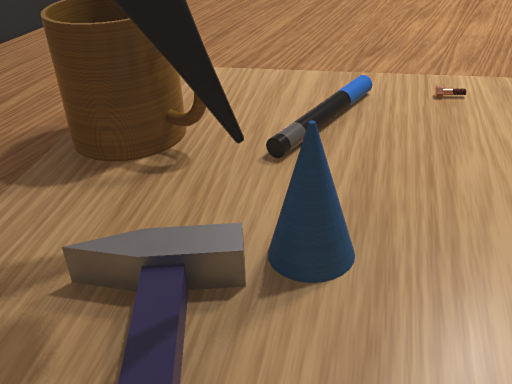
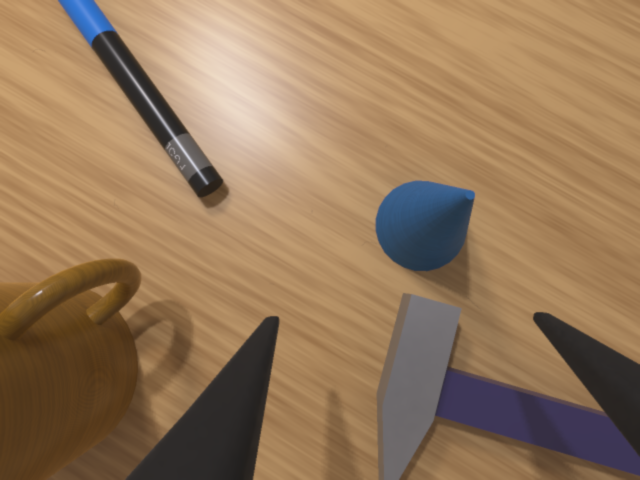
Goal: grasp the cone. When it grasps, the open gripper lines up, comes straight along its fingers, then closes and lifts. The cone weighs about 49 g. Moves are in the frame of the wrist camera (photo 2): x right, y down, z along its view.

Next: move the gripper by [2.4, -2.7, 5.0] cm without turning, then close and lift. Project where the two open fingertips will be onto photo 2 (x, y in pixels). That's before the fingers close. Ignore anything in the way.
[344, 238] and [531, 234]

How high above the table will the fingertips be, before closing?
4.1 cm

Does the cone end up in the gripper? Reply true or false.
false
